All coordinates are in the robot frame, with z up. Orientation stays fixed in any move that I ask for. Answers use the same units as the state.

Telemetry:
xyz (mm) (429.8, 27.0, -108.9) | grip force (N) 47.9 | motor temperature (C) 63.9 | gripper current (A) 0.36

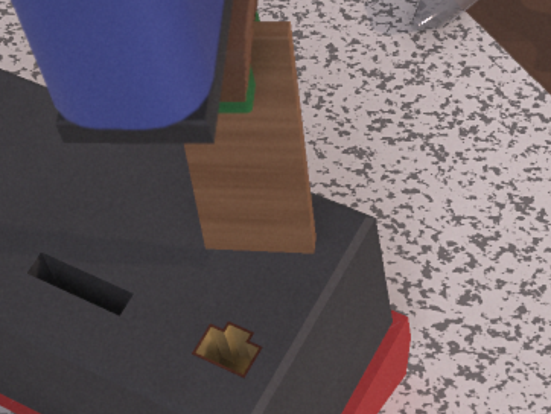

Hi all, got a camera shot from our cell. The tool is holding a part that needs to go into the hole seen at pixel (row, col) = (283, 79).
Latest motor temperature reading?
63.9 C
